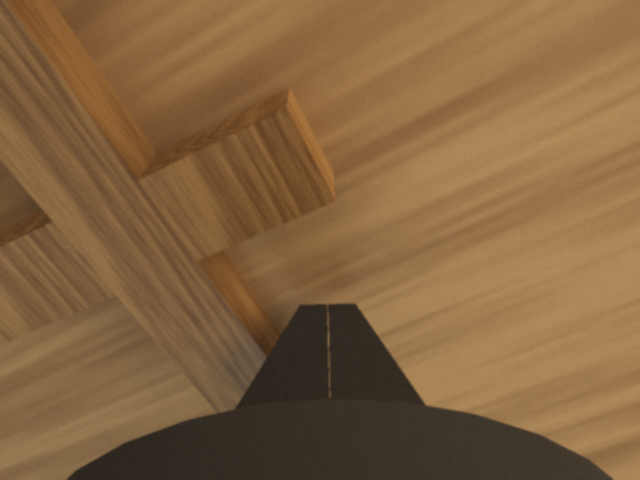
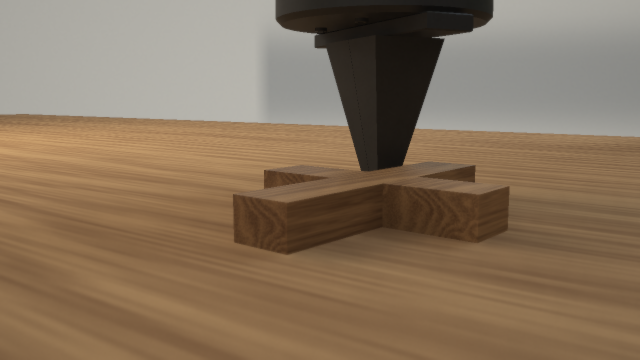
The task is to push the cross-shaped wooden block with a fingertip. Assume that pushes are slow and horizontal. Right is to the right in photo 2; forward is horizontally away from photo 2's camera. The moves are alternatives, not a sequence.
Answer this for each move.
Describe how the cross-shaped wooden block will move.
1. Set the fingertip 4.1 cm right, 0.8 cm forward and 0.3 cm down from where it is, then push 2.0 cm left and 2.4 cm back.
It slides along with almost no turn.
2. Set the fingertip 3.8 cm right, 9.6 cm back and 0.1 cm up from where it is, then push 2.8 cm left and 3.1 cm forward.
It slides along with almost no turn.
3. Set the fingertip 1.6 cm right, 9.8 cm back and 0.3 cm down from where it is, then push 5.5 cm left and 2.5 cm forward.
It slides, and turns clockwise by about 25° (seen from above).
